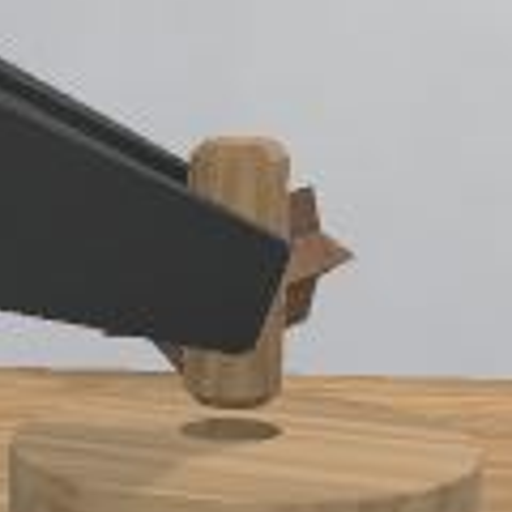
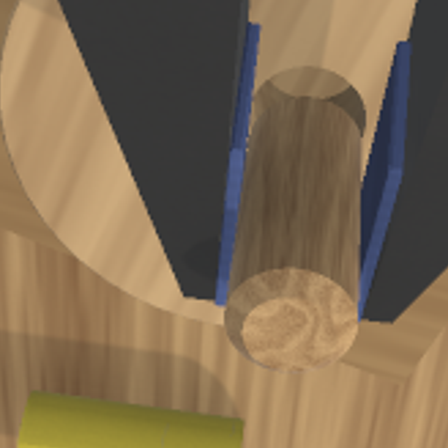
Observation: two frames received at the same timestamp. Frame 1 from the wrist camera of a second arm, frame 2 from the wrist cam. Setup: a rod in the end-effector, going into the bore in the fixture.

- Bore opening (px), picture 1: (230, 430)
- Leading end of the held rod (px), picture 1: (232, 401)
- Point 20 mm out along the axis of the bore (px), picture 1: (235, 288)
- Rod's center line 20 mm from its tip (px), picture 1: (236, 259)
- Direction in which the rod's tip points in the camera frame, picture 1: [0.00, 0.97, 0.23]
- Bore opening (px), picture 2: (306, 120)
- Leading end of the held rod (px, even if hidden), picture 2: (305, 138)
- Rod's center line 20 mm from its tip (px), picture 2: (297, 238)
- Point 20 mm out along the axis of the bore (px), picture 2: (299, 216)
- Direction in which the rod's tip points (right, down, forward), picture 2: [0.10, -0.69, 0.71]
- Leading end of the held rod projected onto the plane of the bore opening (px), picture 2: (306, 120)
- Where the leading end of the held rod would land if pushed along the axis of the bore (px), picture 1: (231, 430)
